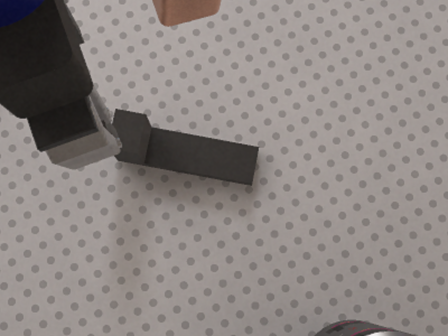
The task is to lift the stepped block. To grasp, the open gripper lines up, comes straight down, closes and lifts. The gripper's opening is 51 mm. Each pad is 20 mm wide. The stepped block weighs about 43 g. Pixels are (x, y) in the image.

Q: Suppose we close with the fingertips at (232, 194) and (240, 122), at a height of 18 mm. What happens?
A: A finger catches its edge, and pushes it aside.
